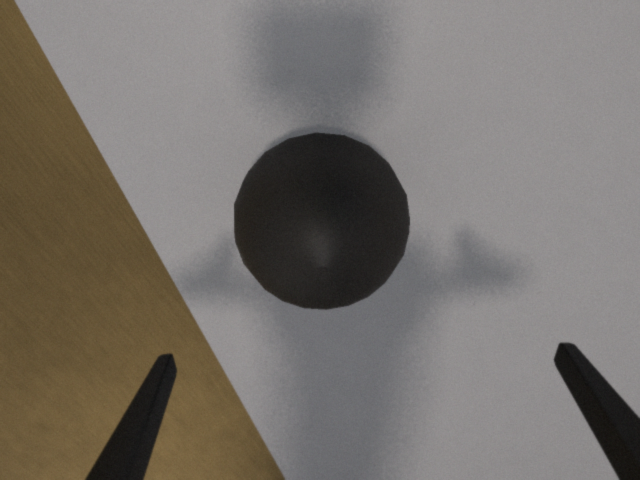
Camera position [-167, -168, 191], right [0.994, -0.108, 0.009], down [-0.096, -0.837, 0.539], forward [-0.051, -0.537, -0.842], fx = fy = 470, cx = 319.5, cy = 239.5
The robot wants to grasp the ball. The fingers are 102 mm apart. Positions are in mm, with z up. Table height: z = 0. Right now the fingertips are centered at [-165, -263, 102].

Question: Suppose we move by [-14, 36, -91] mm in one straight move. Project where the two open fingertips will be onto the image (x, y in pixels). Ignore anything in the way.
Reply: [171, 124] and [432, 116]

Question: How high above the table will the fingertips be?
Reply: 12 mm

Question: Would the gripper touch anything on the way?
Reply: No.
